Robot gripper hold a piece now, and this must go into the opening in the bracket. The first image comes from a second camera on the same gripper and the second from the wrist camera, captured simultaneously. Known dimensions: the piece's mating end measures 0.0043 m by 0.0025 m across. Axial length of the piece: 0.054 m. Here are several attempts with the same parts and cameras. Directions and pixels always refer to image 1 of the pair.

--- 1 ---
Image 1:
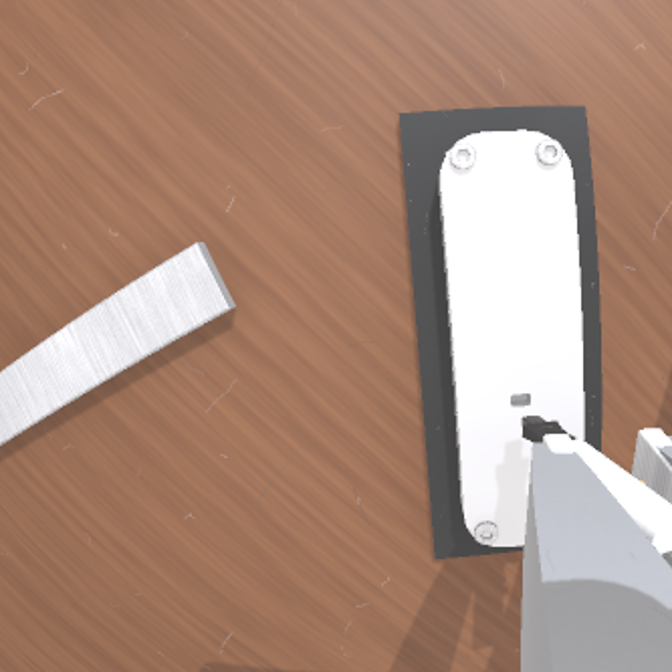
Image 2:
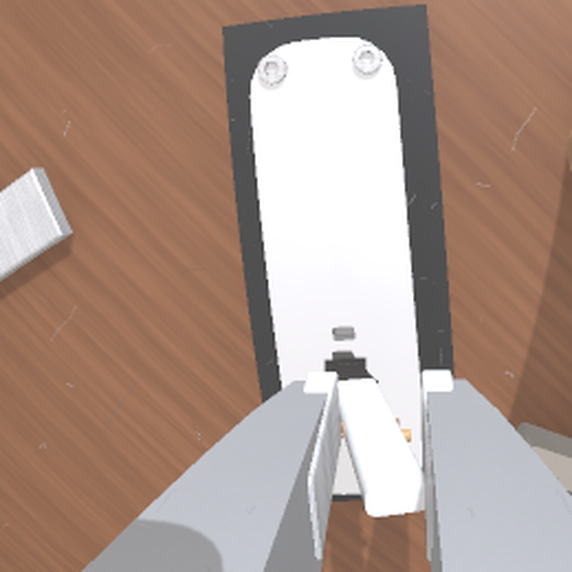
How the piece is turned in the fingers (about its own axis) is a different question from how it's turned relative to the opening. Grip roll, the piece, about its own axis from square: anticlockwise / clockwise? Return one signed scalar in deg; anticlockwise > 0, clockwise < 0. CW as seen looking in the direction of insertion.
0

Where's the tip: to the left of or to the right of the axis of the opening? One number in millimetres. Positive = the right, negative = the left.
0

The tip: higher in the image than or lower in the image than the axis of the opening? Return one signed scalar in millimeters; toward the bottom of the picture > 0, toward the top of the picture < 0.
2

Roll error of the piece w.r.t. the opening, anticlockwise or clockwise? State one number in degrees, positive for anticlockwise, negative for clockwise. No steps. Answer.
-4

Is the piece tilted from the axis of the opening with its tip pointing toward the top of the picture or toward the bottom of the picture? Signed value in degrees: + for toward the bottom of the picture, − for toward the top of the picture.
-2
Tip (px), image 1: (529, 420)
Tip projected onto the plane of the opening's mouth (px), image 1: (522, 409)

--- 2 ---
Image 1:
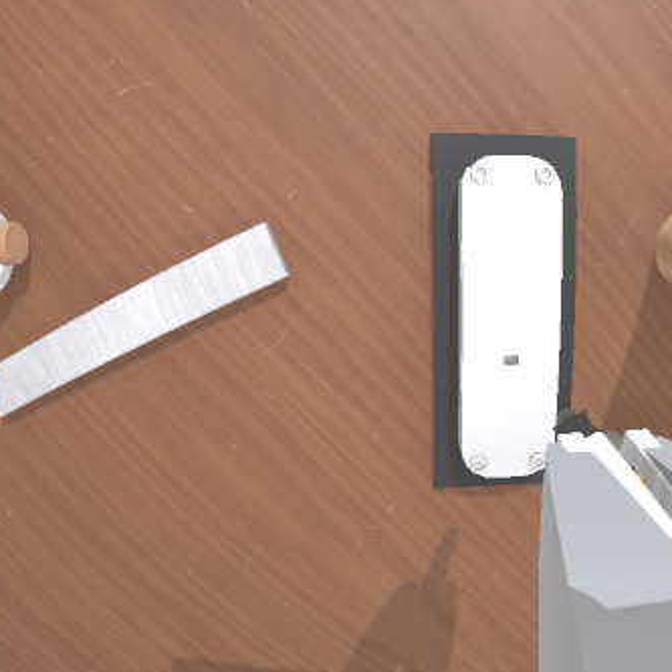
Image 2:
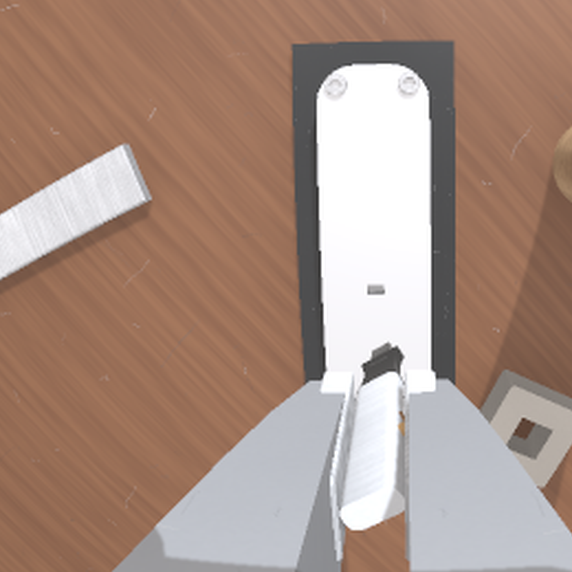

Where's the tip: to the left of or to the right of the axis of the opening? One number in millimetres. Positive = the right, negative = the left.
2

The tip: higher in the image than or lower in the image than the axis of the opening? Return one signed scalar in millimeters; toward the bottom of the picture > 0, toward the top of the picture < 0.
0

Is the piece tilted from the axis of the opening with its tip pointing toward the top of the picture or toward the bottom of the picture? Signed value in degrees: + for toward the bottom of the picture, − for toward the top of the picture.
-3
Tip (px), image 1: (565, 414)
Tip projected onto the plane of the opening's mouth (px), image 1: (518, 361)

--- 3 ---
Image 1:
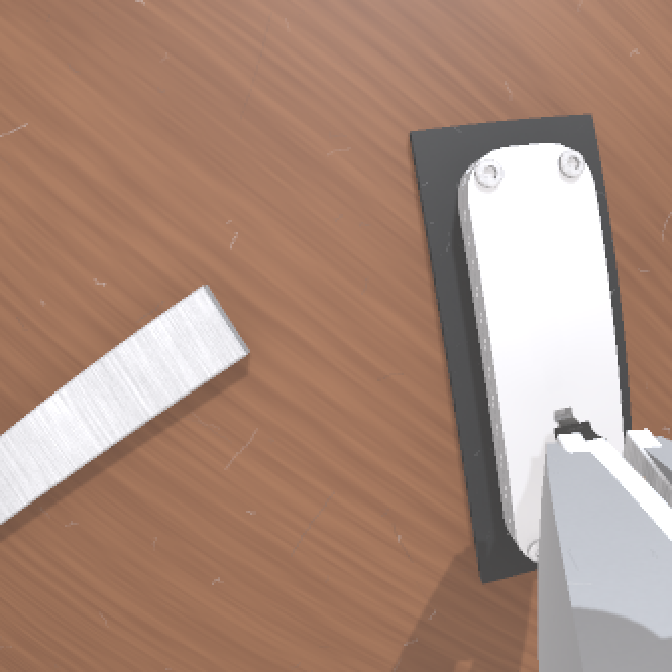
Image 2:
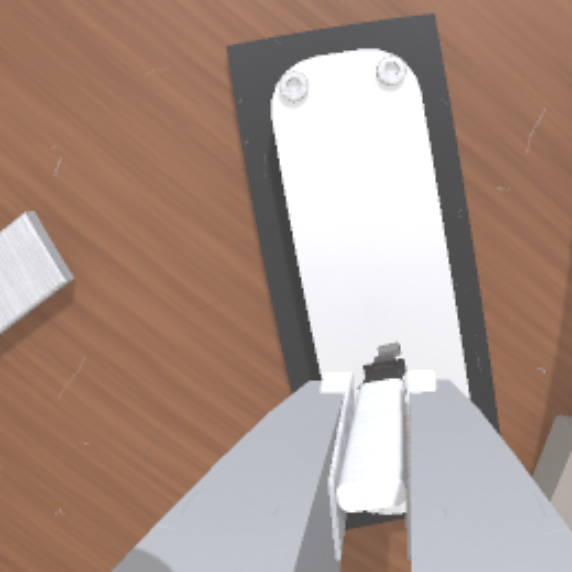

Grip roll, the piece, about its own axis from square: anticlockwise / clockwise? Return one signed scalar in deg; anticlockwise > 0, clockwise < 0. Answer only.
10

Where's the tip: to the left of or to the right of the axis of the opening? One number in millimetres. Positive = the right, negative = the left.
-1

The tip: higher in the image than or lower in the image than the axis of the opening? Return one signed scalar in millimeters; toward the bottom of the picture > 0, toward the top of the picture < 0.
0

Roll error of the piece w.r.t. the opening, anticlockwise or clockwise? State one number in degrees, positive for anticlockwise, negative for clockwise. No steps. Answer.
1

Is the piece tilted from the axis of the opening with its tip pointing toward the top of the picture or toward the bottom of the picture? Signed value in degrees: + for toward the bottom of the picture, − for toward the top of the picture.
-2
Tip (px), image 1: (566, 422)
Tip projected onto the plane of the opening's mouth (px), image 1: (557, 416)

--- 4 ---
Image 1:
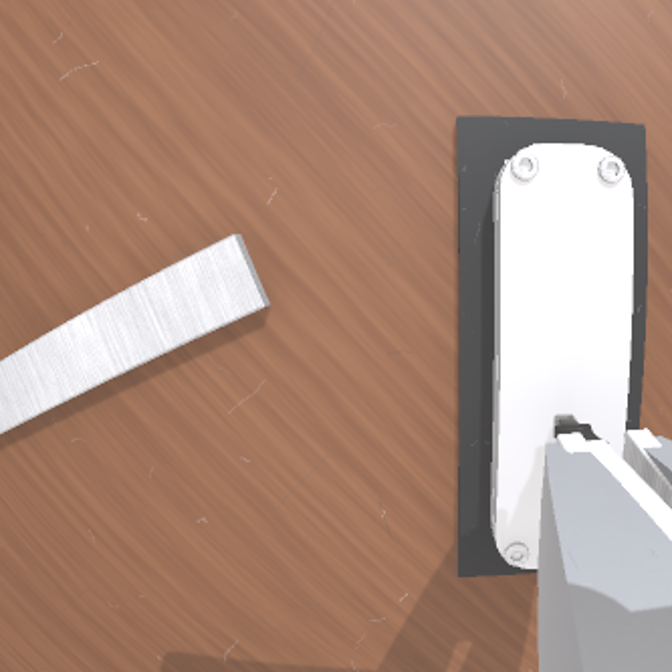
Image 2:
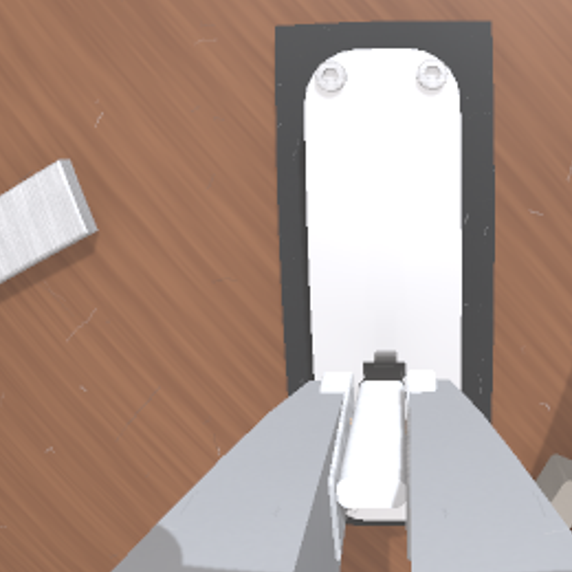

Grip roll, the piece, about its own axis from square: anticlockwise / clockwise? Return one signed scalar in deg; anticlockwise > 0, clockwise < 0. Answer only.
0

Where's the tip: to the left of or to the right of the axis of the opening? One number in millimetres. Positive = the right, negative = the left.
0

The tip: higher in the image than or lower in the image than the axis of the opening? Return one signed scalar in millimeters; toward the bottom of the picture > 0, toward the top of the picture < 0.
0

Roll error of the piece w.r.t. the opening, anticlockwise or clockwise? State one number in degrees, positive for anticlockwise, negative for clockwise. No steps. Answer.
0

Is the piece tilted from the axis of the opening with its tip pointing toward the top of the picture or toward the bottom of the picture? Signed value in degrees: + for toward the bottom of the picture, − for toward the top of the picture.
0
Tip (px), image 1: (565, 423)
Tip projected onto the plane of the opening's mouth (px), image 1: (563, 420)

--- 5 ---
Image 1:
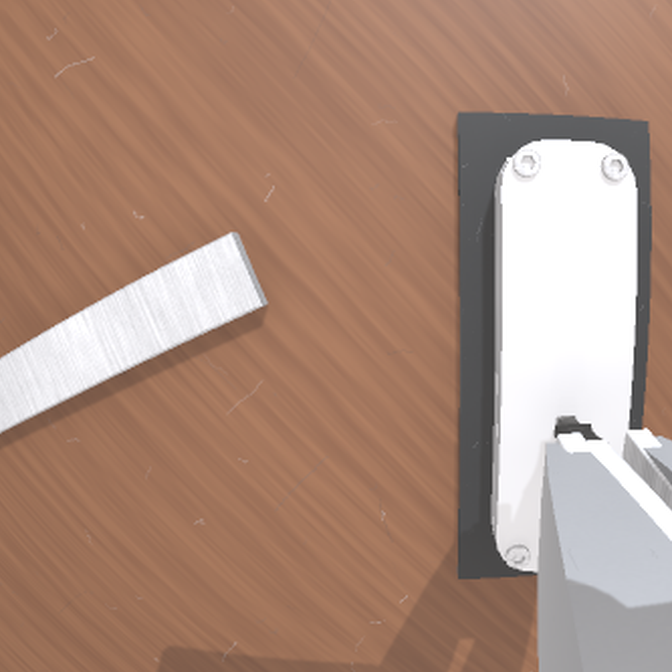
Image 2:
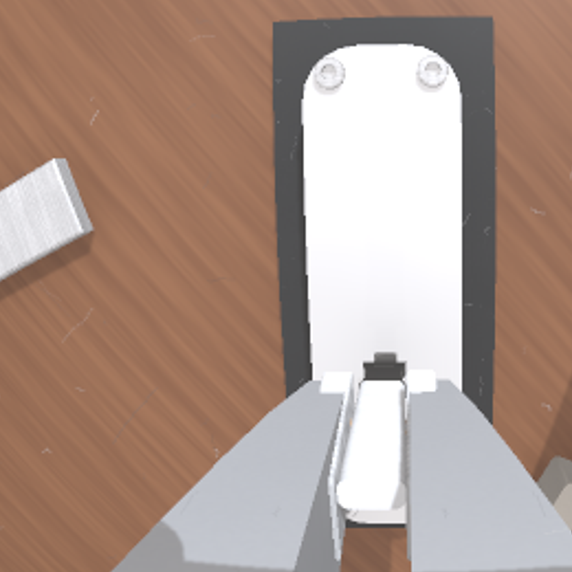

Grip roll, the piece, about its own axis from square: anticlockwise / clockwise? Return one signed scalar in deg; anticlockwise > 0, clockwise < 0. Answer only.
0

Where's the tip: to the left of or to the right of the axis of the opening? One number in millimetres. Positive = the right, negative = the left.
0

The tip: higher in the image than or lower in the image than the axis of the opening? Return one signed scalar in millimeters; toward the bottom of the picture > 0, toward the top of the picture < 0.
0

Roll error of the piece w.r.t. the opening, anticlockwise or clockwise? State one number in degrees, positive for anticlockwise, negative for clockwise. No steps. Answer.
0

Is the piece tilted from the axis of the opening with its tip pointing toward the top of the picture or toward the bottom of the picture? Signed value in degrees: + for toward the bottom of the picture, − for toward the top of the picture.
0
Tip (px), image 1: (566, 422)
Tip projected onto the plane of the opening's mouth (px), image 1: (566, 422)
